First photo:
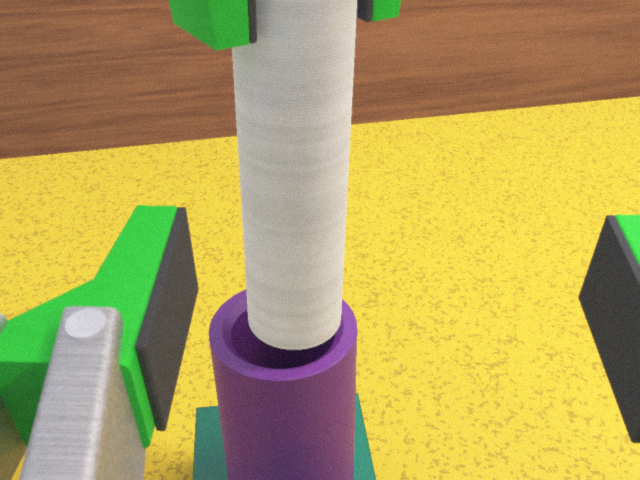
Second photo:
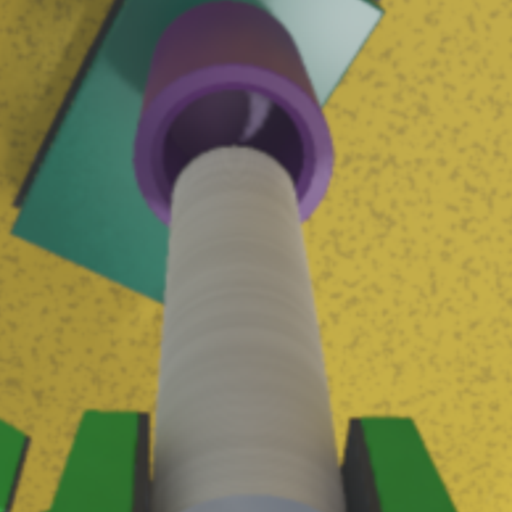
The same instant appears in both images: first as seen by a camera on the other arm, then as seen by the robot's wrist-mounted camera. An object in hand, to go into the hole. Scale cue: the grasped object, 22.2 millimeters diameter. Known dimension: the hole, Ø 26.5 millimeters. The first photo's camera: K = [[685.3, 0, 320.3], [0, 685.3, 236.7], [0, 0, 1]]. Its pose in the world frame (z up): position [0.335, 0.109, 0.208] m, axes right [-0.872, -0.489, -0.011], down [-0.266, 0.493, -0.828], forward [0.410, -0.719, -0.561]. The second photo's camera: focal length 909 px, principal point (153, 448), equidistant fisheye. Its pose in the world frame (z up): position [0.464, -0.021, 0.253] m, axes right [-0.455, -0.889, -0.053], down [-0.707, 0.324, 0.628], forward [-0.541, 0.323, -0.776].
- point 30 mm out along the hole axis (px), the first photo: (277, 224)
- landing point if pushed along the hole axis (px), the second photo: (233, 188)

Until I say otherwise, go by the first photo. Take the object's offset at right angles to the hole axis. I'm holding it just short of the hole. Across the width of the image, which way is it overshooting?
To the right.

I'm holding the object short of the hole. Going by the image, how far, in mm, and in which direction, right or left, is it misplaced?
2.9 mm, right

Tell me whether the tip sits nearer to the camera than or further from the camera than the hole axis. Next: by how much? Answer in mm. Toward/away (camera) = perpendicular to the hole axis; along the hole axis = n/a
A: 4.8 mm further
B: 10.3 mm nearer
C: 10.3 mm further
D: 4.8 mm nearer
D

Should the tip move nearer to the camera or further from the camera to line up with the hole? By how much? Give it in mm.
4.8 mm further
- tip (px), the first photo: (294, 316)
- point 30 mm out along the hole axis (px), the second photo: (238, 228)
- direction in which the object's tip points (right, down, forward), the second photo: [0.05, -0.67, 0.74]
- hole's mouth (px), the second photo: (233, 160)
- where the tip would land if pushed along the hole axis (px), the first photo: (295, 337)
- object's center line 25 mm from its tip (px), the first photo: (294, 231)

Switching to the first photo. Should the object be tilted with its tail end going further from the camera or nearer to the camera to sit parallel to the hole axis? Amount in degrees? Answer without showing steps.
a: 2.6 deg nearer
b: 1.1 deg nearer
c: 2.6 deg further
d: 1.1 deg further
c

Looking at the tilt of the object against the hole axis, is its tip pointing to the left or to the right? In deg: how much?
1.6 deg left

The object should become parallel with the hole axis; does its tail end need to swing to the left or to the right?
left
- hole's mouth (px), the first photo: (283, 325)
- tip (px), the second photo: (234, 203)
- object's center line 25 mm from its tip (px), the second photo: (237, 274)
